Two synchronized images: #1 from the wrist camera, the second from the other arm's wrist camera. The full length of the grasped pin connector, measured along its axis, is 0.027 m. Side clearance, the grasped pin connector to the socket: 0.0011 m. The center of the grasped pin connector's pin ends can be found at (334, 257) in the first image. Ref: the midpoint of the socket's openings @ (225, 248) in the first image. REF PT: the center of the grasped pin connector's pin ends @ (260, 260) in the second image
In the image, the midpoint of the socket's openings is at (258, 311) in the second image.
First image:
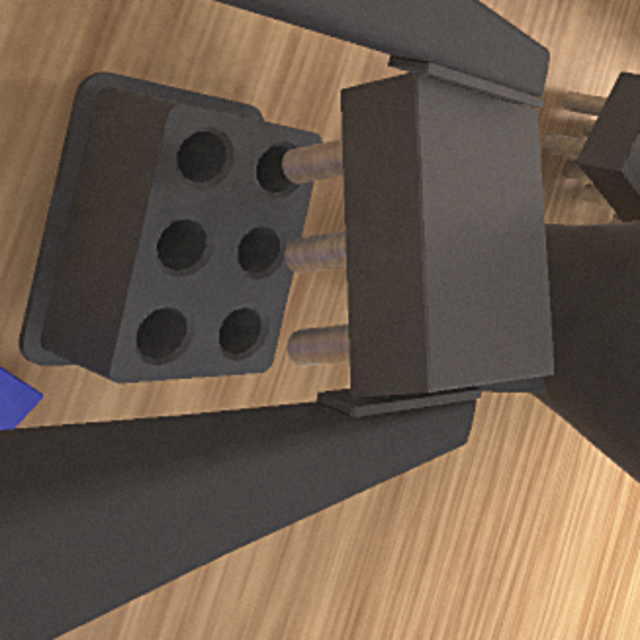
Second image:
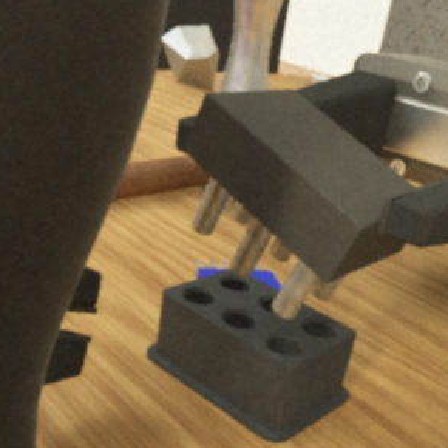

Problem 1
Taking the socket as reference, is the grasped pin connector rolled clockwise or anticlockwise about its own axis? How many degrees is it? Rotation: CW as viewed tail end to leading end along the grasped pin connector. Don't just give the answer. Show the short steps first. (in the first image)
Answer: Across its leading end, its midline runs from (331, 160) to (337, 357)
Matched to the socket, that would run from (332, 160) to (336, 357)
So it's rolled about 1° anticlockwise
So: Anticlockwise, 1°
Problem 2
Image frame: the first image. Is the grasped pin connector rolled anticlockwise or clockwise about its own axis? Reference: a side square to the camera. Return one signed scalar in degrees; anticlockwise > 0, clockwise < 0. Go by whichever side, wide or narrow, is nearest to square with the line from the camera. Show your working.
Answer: Across its leading end, its midline runs from (331, 160) to (337, 357)
Square to the camera, that would run from (320, 159) to (349, 355)
So it's rolled about 9° clockwise
So: -9
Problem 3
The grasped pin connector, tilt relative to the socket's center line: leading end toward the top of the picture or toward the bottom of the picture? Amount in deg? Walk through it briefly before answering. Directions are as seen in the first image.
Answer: Leading end at (334, 257)
20 mm back along its center line: (449, 240)
If it were straight, that would be at (444, 291)
The difference has a component of 49.9 px toward the top of the picture
At about 7.84 px/mm, that's 49.9 / 7.84 = 6.4 mm
Its tail end leans asin(6.4 / 20) = 19° that way, so its leading end points toward the bottom of the picture
So: Down, 19°
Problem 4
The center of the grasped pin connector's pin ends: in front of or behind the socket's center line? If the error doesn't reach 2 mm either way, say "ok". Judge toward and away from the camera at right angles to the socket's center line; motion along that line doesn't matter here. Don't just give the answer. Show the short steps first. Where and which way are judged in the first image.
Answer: The first image: leading end at (334, 257), socket at (225, 248)
The second image: leading end at (260, 260), socket at (258, 311)
Let g be the gap along the axis, d the offset away from the first image's camera, and s the offset downward in the first image
s ≈ -3.3 mm
In the first image it looks 13.0 mm out along the axis: 0.63 g + 0.78 d + 0.01 s = 13.0
In the second image it looks 9.9 mm out along the axis: 0.89 g - 0.32 d + 0.33 s = 9.9
Solving: g = 14.2 mm, d = 5.2 mm
So: Behind
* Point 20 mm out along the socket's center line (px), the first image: (327, 281)
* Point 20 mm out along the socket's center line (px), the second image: (275, 225)
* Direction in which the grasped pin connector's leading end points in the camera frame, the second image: [-0.38, 0.70, 0.60]
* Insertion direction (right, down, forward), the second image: [-0.15, 0.88, 0.44]
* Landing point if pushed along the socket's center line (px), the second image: (249, 322)
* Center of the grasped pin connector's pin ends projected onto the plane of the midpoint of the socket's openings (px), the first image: (264, 235)
